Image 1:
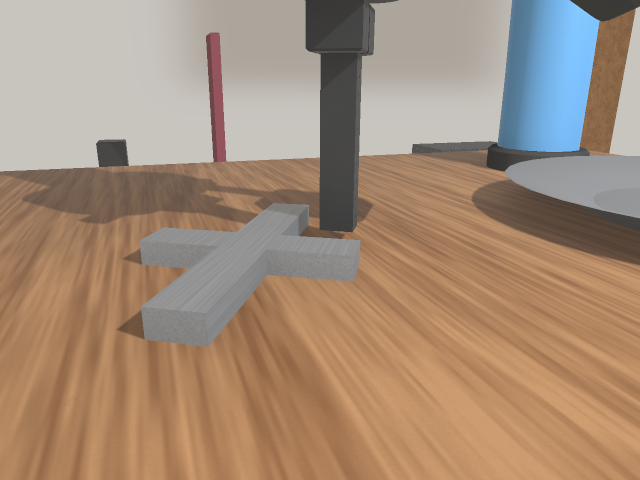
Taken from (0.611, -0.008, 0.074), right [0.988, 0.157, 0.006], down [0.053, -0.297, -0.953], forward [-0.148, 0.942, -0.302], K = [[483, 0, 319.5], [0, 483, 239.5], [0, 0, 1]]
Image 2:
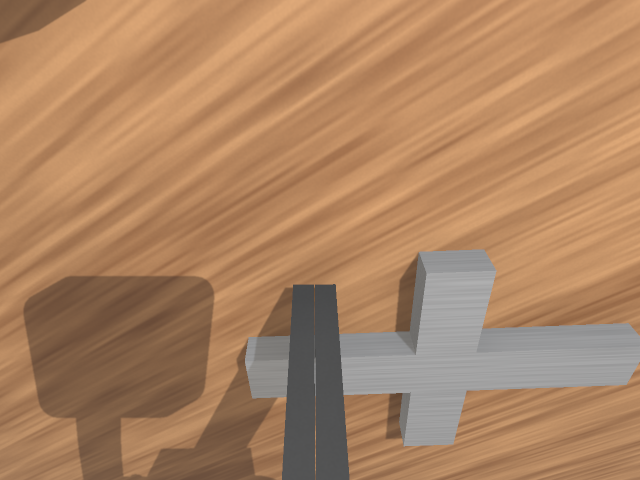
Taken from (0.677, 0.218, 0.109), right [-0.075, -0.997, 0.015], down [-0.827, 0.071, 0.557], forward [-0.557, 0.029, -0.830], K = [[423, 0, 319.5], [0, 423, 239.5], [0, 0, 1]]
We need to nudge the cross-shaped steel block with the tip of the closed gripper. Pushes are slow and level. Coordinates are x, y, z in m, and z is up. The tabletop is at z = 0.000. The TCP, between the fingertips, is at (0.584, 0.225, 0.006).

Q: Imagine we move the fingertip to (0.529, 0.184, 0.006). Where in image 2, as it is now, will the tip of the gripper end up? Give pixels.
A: (428, 400)

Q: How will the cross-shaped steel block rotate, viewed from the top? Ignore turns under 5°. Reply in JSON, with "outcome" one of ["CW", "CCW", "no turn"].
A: {"outcome": "CCW"}

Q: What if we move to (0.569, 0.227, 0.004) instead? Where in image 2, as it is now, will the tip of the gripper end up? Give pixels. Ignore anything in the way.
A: (312, 331)

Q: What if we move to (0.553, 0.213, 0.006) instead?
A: (354, 364)
